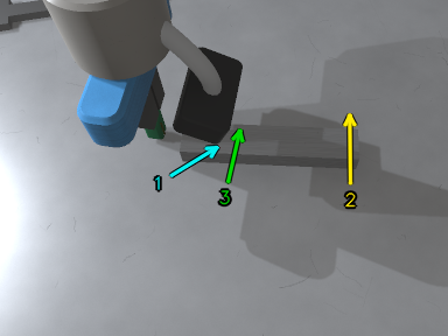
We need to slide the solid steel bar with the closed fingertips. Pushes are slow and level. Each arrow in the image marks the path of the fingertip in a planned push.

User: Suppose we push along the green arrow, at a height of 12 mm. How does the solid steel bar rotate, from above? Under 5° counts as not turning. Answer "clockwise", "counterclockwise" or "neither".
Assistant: clockwise
